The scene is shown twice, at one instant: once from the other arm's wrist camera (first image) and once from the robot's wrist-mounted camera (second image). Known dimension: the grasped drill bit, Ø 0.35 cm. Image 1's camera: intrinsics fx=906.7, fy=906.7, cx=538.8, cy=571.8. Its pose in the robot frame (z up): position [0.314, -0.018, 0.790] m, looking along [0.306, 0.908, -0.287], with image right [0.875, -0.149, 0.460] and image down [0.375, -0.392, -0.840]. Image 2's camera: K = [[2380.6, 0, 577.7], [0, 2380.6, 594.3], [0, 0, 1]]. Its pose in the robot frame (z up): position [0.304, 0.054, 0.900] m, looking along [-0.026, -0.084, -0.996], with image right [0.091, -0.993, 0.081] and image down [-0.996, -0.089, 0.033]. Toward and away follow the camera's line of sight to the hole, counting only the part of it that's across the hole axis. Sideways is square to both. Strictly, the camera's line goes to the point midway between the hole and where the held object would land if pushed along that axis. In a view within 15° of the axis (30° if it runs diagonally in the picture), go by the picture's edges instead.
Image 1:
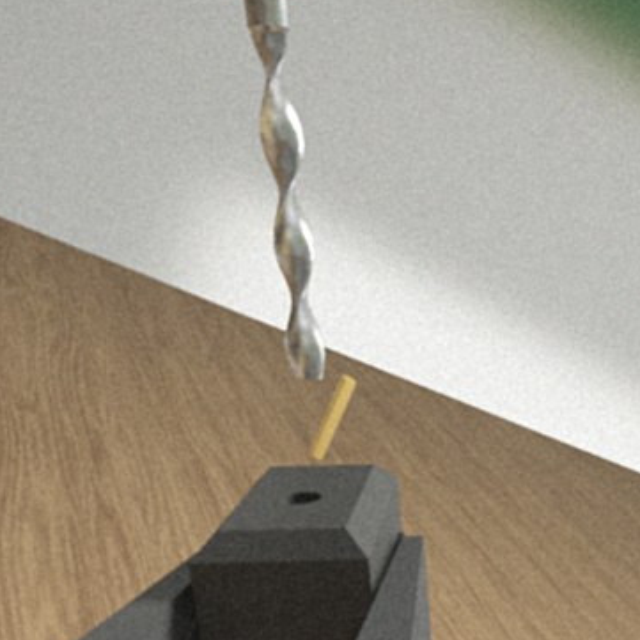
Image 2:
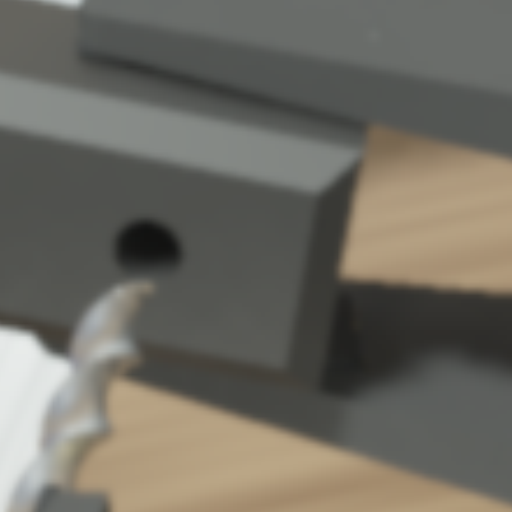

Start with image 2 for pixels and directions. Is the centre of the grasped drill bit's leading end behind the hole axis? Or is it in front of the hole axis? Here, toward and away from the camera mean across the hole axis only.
in front
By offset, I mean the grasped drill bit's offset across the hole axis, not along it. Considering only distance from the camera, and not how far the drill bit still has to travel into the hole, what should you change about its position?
Move it farther from the camera
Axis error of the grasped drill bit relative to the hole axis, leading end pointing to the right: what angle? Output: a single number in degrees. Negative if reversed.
0
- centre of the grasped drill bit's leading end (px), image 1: (307, 377)
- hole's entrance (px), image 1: (301, 498)
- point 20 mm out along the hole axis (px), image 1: (276, 285)
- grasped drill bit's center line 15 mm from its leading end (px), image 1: (288, 202)
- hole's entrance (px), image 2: (148, 251)
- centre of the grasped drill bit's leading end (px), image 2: (125, 301)
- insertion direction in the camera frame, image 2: [-0.02, -0.50, 0.87]
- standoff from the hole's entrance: 11.8 mm
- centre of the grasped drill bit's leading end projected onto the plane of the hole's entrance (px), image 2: (155, 220)
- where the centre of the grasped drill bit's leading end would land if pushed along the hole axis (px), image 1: (321, 498)
